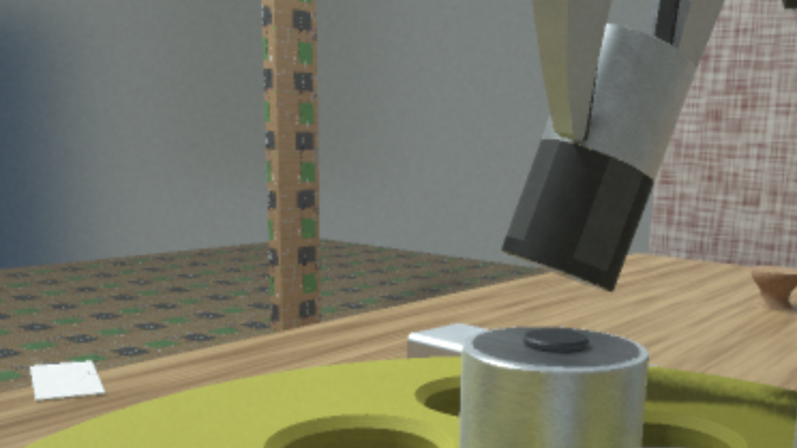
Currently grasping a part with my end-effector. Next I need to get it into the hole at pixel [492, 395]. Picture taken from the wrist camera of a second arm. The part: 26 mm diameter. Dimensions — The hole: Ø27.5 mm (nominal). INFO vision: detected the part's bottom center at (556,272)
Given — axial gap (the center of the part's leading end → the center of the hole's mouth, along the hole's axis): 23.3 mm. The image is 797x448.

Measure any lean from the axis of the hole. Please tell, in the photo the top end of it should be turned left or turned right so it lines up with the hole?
left
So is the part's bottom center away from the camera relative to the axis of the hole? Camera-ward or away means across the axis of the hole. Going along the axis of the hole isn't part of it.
yes
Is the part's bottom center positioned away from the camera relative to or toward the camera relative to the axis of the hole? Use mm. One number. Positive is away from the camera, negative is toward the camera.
17
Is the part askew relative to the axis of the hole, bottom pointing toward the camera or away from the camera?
toward
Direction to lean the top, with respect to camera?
Toward the camera.
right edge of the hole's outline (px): (559,398)
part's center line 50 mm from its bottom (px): (638,50)
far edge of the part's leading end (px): (551,272)
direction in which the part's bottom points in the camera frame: [-0.35, 0.93, 0.07]
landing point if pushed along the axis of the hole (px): (550,375)
